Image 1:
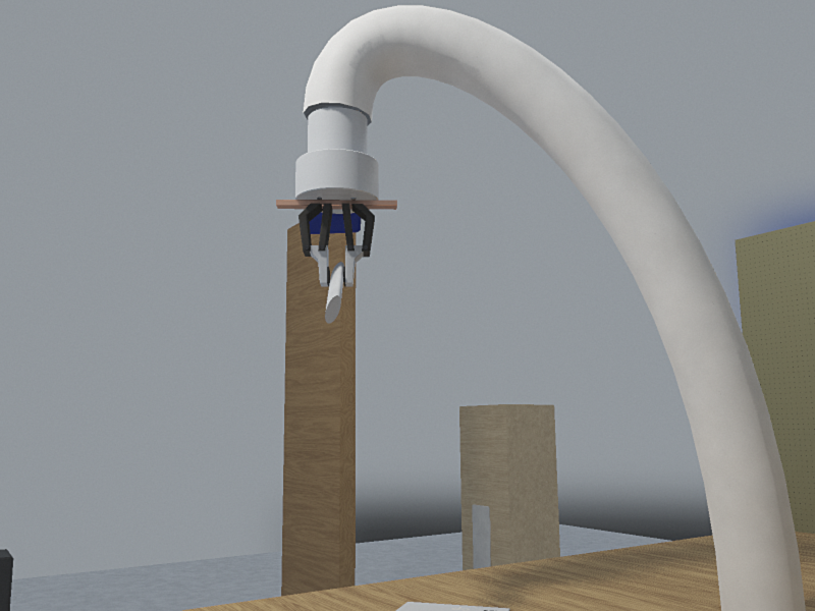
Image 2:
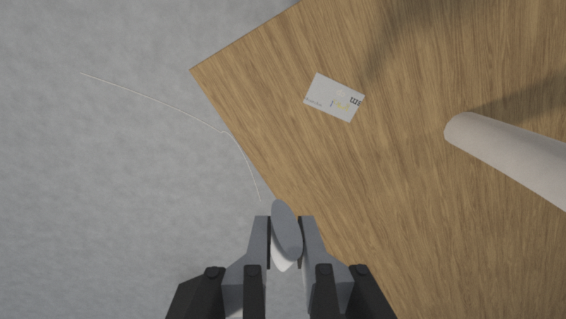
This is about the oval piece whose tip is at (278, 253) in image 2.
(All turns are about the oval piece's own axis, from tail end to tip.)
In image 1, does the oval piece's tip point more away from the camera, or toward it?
toward
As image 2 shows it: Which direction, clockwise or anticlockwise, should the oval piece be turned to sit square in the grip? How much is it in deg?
20 degrees clockwise
